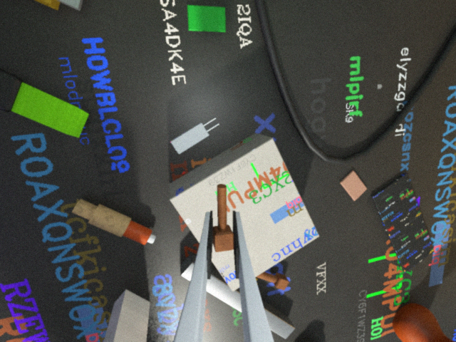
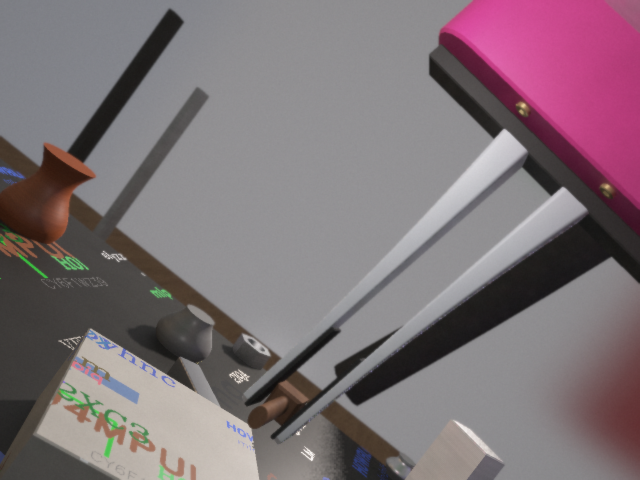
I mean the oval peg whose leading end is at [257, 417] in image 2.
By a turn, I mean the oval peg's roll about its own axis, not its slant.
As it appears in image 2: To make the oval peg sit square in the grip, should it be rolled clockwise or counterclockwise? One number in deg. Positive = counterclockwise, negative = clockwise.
-11
